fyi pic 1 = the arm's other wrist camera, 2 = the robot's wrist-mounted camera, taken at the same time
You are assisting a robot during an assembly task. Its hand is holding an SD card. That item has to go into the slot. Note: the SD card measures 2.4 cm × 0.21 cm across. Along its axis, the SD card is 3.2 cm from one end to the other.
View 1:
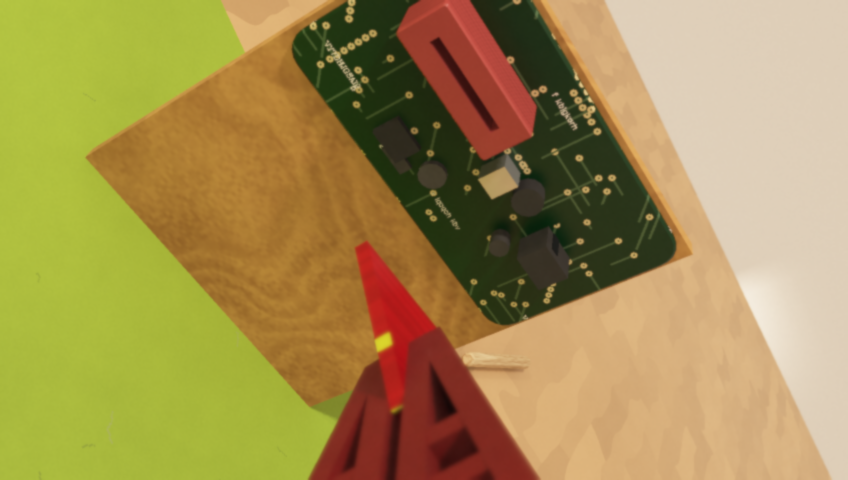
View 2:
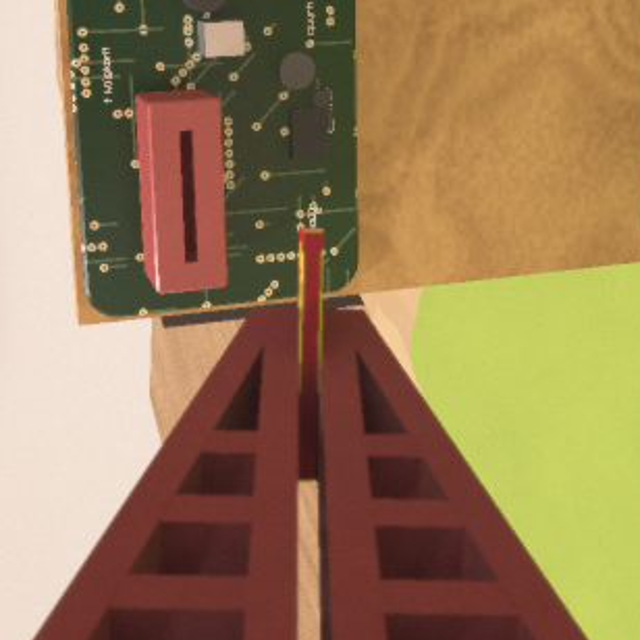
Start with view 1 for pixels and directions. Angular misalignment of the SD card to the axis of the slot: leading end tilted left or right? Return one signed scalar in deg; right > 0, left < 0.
-21
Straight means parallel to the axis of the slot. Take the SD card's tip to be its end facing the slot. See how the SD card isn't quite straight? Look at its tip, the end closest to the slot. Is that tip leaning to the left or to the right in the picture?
Left
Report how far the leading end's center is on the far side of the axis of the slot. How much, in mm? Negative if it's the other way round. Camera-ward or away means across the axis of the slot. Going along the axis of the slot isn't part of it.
-1
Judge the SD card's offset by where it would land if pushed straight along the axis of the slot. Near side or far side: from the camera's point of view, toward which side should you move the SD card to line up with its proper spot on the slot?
Far side
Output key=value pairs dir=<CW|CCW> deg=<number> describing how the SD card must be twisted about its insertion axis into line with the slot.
dir=CCW deg=5
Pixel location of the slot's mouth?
(465, 86)
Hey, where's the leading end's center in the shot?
(402, 294)
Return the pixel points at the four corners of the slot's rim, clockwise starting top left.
(429, 42), (439, 36), (499, 128), (490, 133)
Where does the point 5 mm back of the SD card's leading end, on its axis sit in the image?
(407, 316)
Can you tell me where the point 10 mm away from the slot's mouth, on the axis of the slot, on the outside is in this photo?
(458, 107)
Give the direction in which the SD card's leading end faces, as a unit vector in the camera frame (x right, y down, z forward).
[-0.19, -0.60, 0.78]
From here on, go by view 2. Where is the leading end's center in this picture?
(305, 325)
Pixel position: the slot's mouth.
(188, 197)
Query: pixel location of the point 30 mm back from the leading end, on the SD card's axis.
(309, 353)
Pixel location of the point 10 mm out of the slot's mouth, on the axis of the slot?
(200, 209)
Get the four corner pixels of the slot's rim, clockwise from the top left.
(179, 130), (192, 129), (198, 261), (185, 263)
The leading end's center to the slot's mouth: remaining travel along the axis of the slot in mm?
75 mm
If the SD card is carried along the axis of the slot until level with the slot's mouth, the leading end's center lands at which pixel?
(184, 200)
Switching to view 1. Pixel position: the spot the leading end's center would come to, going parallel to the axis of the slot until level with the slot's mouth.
(467, 82)
